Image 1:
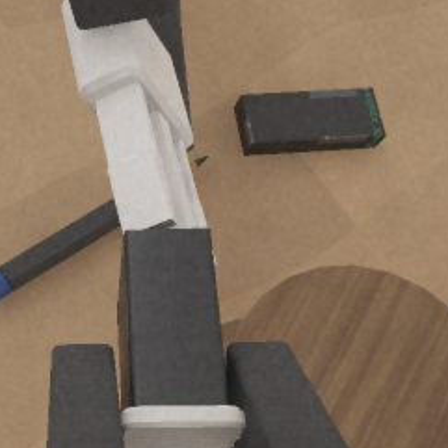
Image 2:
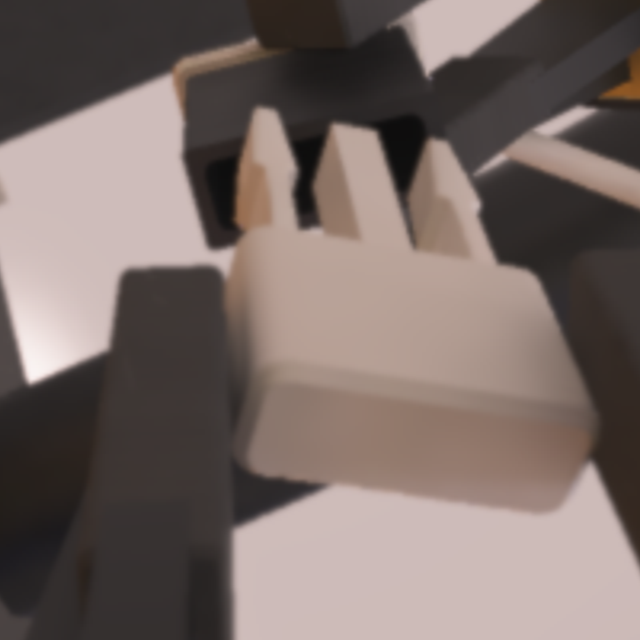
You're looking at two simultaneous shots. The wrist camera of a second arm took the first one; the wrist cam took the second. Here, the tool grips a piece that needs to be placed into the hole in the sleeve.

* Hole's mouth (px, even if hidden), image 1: [159, 273]
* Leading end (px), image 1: [173, 253]
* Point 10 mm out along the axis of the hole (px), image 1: [155, 212]
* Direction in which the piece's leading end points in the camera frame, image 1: [0.14, 0.88, -0.46]
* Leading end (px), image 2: [343, 156]
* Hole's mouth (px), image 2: [319, 173]
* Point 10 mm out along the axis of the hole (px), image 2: [327, 215]
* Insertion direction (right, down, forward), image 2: [0.02, -0.34, 0.94]
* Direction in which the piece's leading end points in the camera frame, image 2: [-0.03, -0.46, 0.88]
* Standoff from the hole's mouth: 2 mm
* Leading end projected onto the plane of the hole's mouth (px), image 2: [342, 150]
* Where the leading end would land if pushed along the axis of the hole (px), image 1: [174, 264]
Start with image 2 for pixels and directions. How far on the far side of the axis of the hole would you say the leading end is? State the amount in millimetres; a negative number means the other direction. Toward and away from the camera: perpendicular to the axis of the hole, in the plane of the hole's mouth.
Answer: -2
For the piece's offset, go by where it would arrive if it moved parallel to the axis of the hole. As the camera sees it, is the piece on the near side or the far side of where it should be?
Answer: the near side
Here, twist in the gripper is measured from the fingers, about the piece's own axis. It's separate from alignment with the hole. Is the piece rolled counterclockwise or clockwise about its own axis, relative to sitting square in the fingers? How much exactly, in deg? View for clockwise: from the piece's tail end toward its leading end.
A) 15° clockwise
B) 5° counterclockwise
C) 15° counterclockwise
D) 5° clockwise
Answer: A
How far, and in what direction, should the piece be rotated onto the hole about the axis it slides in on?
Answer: 27 degrees counterclockwise
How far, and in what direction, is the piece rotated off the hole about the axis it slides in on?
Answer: 27 degrees clockwise
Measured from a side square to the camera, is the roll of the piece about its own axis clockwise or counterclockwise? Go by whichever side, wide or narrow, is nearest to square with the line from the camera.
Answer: Clockwise
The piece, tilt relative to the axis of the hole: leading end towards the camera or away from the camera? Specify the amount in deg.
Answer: Towards, 8°
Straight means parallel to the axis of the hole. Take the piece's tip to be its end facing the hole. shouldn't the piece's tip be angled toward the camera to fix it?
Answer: no
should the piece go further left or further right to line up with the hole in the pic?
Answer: further left
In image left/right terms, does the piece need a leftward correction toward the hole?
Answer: Yes
